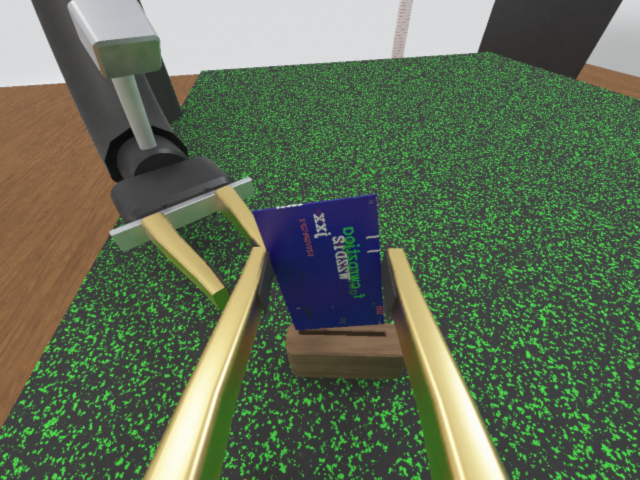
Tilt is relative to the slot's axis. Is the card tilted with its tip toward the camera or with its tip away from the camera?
It's tilted 8.5° with its tip toward the camera.
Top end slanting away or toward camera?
away
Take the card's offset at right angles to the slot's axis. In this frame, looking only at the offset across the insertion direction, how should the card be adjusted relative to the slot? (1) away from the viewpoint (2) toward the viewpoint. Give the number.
1
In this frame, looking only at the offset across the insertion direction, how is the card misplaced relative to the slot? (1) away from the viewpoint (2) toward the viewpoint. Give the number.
2
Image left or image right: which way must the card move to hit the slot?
Image right
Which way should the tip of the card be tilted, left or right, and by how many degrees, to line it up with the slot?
Left, 10.4 degrees
